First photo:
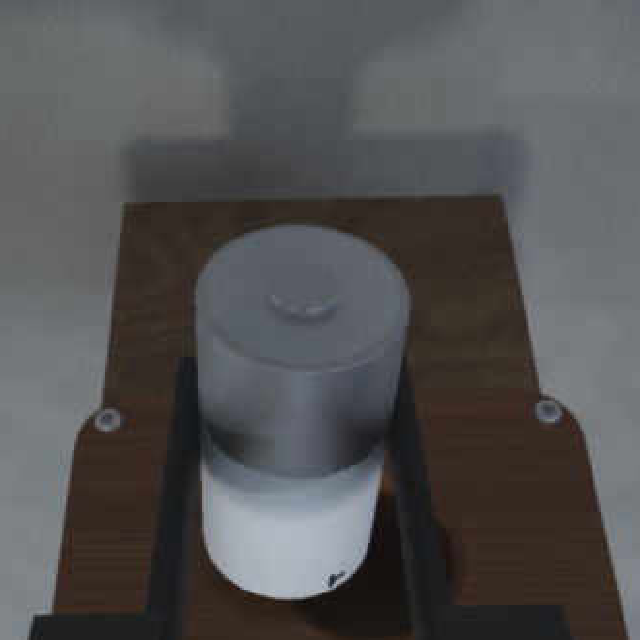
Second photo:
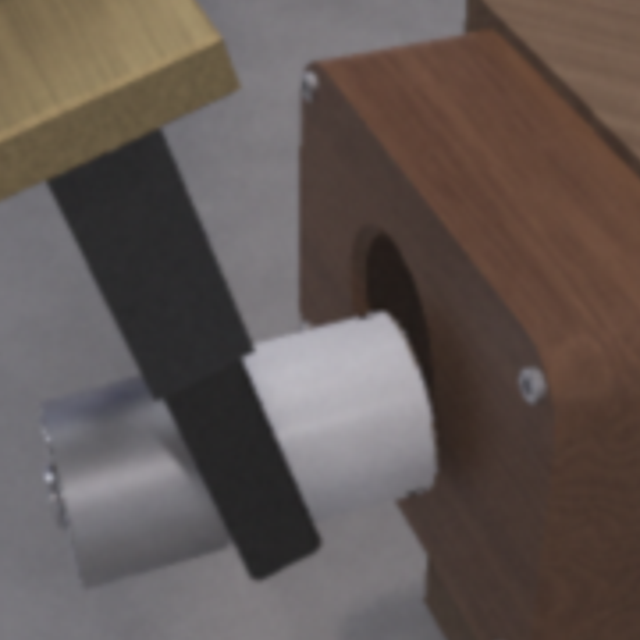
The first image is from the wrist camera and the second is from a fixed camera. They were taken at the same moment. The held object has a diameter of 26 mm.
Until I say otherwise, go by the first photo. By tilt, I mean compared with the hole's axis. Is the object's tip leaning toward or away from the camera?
It's leaning toward the camera.

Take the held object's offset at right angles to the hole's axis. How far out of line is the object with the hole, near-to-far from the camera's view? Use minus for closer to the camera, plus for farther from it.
+2 mm

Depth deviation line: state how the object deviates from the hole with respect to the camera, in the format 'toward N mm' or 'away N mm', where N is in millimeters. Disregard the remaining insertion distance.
away 2 mm

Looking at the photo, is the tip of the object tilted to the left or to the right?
To the left.

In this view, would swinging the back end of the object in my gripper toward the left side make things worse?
No

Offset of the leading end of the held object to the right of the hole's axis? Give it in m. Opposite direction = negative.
-0.013

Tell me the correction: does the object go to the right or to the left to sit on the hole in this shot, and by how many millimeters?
To the right, 13 millimeters
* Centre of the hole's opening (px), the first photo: [368, 553]
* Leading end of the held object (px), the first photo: [286, 527]
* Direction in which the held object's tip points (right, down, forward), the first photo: [-0.04, 0.66, 0.75]
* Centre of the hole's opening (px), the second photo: [389, 325]
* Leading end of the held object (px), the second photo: [405, 400]
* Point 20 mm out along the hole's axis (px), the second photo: [261, 356]
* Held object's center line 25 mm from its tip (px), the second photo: [236, 446]
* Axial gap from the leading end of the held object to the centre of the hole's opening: 0.003 m
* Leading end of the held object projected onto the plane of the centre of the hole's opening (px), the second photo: [424, 395]
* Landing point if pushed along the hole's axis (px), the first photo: [286, 536]
